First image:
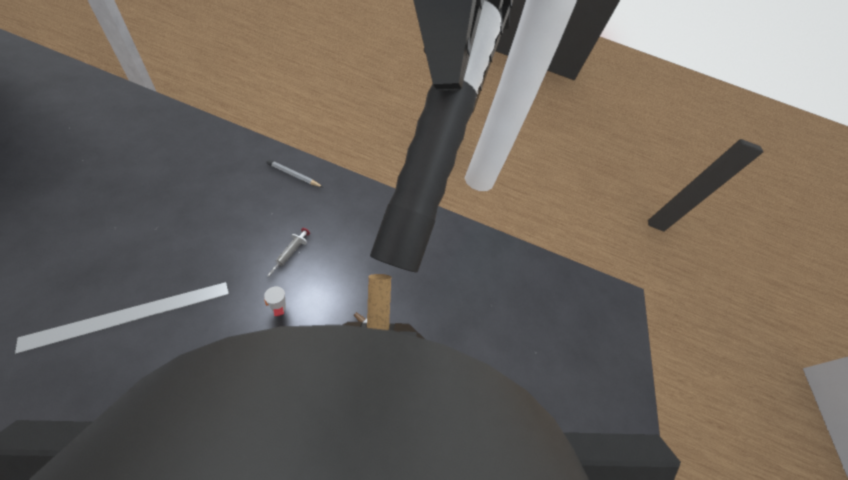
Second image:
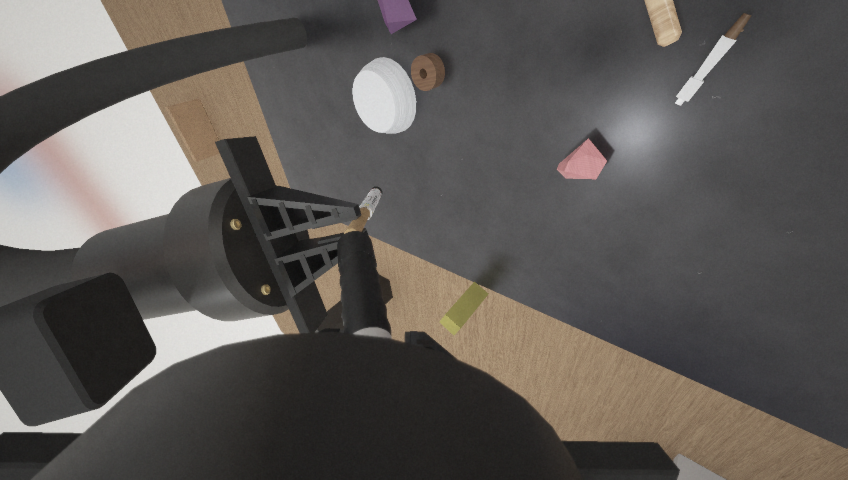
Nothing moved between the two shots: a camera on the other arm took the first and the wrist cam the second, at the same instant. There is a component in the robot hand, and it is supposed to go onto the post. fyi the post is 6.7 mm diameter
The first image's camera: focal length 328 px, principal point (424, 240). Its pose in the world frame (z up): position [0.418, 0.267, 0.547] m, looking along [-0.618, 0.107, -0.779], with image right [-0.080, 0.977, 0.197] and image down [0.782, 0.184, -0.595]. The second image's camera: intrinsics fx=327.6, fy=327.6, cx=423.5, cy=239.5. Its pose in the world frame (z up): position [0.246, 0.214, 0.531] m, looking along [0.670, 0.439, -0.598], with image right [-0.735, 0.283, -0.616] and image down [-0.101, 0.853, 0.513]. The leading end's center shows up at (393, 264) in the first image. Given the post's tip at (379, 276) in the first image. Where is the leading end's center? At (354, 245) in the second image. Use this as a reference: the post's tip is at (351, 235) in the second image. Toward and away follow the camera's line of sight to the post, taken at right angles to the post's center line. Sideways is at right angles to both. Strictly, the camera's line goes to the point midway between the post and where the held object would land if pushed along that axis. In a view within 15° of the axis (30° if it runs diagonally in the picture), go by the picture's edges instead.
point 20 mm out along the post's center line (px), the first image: (382, 208)
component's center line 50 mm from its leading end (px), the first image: (448, 107)
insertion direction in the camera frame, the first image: [-0.06, 0.99, 0.13]
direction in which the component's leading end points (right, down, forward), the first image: [-0.33, 0.94, -0.03]
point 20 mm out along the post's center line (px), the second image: (342, 250)
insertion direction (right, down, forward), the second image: [-0.04, -0.31, 0.95]
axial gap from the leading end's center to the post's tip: 3.7 mm
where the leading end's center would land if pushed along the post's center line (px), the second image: (356, 242)
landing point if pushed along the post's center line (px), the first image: (393, 276)

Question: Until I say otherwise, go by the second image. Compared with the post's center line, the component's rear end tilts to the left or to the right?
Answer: right

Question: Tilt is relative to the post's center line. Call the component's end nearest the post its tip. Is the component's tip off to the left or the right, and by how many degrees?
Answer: The left, 18°

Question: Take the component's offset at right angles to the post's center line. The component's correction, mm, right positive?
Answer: -3.4 mm

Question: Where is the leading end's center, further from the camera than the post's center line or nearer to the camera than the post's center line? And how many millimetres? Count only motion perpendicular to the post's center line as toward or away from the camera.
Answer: further, 2.0 mm

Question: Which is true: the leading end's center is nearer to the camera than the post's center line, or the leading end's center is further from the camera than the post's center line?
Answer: further

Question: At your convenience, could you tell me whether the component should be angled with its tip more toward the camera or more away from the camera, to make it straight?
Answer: Away

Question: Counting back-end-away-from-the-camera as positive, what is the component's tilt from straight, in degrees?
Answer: 6 degrees

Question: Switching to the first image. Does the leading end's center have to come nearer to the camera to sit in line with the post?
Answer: yes

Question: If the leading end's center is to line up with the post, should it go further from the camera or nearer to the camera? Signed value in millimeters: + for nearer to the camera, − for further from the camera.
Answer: 0.7
